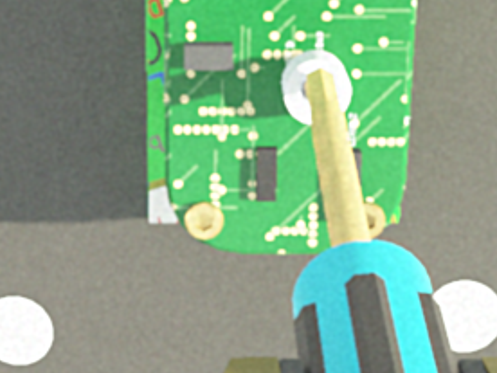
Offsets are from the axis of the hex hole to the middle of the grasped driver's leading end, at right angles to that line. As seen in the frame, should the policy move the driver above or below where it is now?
Below
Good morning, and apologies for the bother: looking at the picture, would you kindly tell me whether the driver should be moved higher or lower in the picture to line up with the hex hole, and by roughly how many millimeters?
Lower, by 2.2 mm
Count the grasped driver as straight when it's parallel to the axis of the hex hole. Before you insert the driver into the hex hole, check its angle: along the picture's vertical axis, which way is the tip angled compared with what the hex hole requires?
Up
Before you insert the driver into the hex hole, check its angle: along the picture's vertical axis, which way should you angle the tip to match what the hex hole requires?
Down
